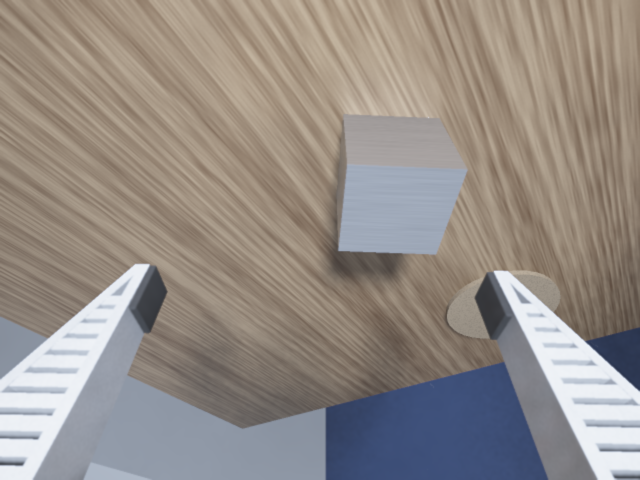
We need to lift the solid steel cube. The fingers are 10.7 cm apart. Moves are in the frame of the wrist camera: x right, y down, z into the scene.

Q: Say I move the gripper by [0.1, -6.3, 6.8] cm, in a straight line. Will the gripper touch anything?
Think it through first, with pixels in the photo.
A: Path of the gripper's tip: [320, 281] to [323, 148]
Height above the table: 10.4 cm to 1.2 cm
After 5.4 cm, a finger hits the solid steel cube at [449, 180].
Answer: Yes.

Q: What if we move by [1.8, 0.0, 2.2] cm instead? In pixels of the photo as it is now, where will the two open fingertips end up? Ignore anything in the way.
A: [233, 272] and [499, 277]

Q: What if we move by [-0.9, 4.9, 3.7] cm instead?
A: [180, 379] and [422, 384]

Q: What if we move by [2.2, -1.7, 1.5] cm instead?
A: [238, 230] and [519, 235]

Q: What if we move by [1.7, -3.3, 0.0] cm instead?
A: [213, 180] and [530, 186]

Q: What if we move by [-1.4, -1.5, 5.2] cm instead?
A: [181, 235] and [402, 239]

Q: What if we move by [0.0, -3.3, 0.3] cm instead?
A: [166, 181] and [475, 186]

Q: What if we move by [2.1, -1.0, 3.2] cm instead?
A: [245, 246] and [496, 251]
